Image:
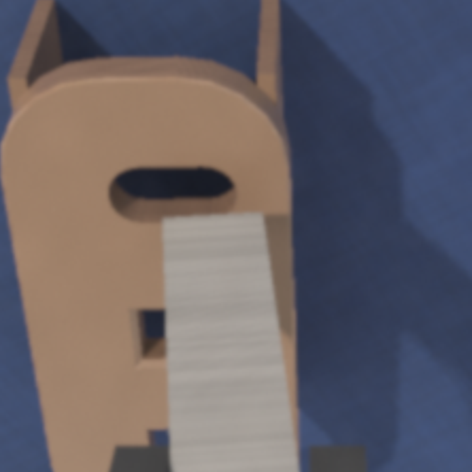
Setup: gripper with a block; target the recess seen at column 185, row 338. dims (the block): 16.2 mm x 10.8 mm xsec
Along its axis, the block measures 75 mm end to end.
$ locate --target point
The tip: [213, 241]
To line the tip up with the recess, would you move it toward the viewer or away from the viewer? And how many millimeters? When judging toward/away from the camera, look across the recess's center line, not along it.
Away, 28 mm

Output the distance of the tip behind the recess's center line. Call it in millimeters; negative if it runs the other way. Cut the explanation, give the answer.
-28

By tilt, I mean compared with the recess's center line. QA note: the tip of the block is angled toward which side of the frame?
Left
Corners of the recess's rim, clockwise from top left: [135, 313], [231, 312], [234, 361], [141, 363]
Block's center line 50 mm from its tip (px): [232, 455]
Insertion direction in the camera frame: [0.00, -0.56, 0.83]
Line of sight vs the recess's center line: 40°
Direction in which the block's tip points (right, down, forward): [-0.11, -0.55, 0.83]

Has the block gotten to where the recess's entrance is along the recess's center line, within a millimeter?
No
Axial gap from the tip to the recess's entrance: 8 mm
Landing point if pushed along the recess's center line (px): [216, 212]
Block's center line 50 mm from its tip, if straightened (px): [192, 459]
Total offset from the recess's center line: 28 mm
